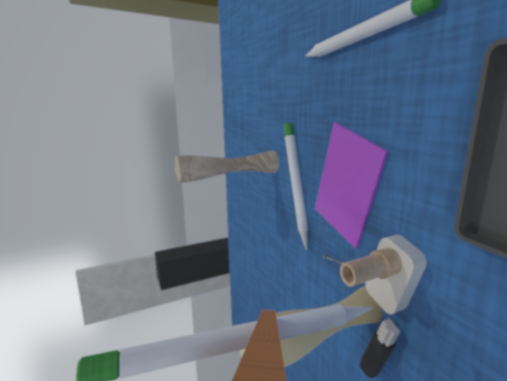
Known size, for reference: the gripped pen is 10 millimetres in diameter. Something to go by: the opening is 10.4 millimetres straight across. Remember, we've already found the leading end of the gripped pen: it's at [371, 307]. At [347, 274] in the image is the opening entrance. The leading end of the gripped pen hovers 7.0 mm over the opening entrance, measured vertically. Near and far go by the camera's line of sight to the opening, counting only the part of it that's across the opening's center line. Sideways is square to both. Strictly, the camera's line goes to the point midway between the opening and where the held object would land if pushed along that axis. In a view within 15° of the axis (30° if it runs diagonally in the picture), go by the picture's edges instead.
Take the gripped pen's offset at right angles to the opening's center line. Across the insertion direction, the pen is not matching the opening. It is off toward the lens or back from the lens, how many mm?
Toward the lens, 19 mm.

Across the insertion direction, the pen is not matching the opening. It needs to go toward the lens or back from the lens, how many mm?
Back from the lens, 19 mm.

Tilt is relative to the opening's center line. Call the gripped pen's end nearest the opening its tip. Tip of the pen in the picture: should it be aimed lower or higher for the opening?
higher
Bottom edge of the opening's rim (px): [350, 283]
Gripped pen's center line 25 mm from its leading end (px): [332, 316]
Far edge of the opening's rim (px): [343, 276]
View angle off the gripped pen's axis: 52°
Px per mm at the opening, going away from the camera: 0.9
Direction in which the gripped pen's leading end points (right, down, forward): [0.90, -0.01, 0.44]
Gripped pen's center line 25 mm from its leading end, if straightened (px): [334, 322]
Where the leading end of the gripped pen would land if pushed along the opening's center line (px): [380, 304]
